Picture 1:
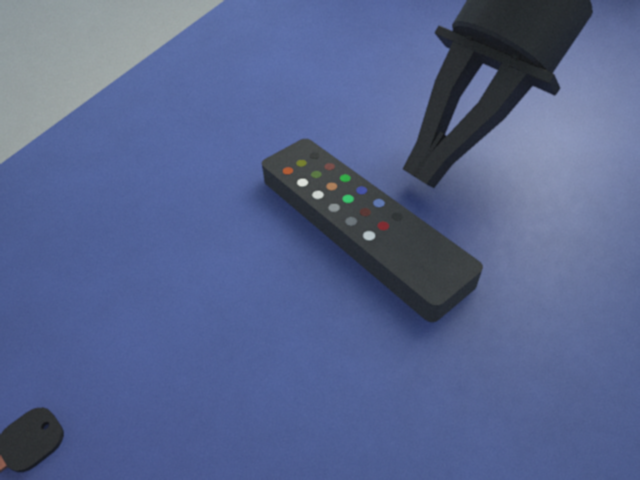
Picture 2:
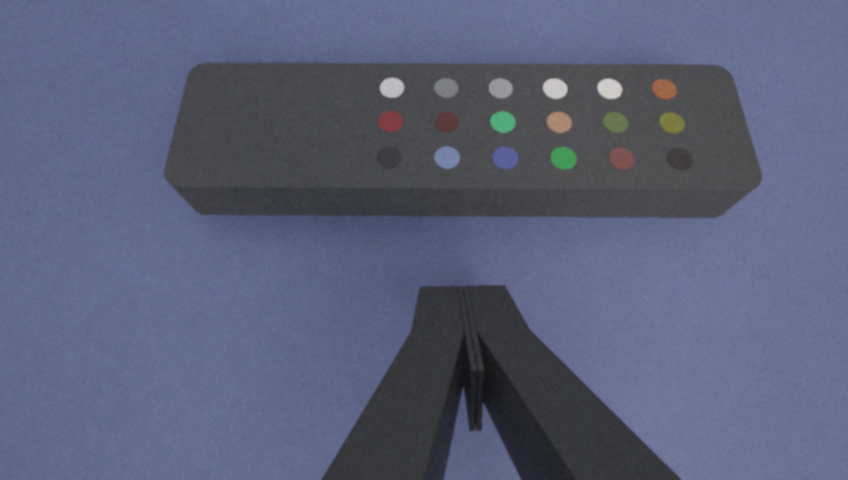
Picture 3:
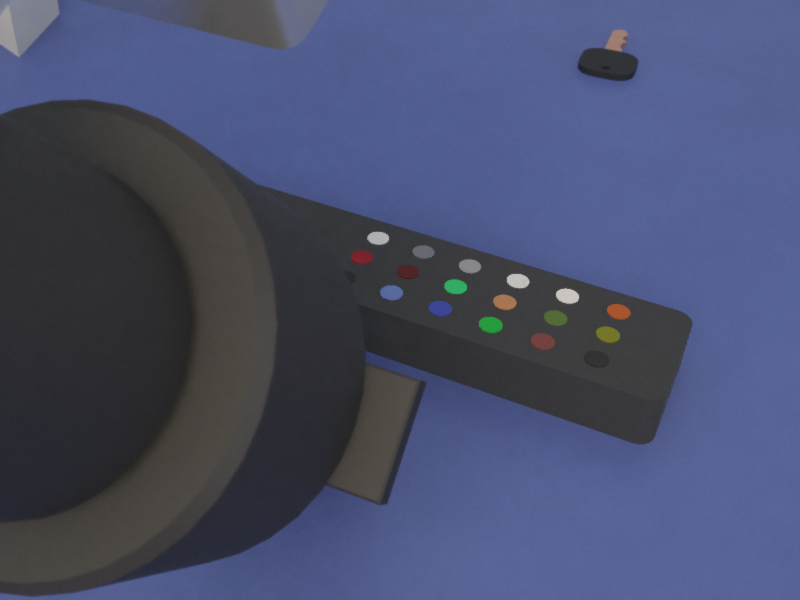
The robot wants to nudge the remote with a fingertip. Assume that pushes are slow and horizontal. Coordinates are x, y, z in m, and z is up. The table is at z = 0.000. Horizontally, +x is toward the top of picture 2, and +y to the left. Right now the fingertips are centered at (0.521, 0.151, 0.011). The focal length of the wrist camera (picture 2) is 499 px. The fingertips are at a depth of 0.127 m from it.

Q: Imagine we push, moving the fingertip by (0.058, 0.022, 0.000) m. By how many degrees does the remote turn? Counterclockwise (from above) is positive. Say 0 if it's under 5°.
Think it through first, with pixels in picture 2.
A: The push goes from (462, 311) to (382, 122).
In picture 2, it goes mostly up.
The center of mass is at (458, 139). Projected to the push's height, it's at (459, 135).
The push's line passes left of the center of mass.
Pushing up, left of the center of mass, turns it clockwise.
Answer: -20

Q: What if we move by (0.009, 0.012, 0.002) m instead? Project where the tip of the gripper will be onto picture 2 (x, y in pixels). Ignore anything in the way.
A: (414, 275)

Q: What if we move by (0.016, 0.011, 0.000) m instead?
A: (419, 254)

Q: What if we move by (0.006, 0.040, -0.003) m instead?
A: (310, 293)
